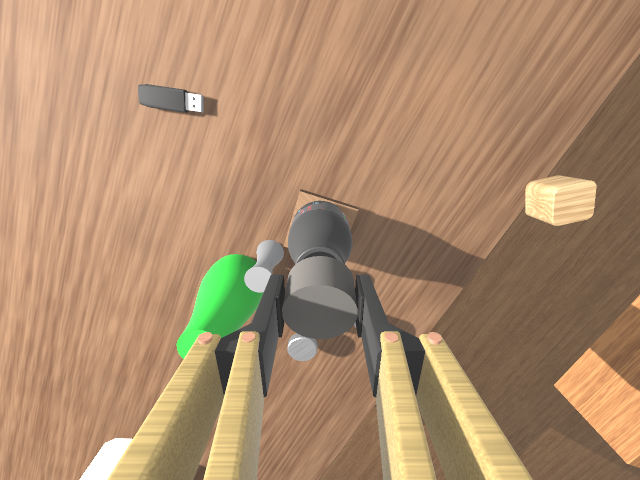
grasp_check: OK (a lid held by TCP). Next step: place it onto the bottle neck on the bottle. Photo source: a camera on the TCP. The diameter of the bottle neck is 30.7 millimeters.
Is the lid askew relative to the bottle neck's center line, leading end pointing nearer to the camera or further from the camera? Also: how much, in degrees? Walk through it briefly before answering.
If it were straight, the lid would be seen about 29° from end-on
It's seen about 40° from end-on
Its back end leans 40 - 29 = 11° further from the camera, so its leading end points nearer to the camera
Answer: 11° nearer
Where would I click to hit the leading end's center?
(320, 282)
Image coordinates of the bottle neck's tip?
(320, 271)
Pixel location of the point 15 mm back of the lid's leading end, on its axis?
(320, 302)
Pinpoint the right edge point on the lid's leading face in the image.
(353, 283)
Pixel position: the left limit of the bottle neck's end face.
(295, 271)
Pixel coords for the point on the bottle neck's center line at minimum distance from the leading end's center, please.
(320, 283)
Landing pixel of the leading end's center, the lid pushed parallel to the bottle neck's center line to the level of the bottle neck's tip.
(320, 270)
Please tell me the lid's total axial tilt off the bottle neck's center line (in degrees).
11
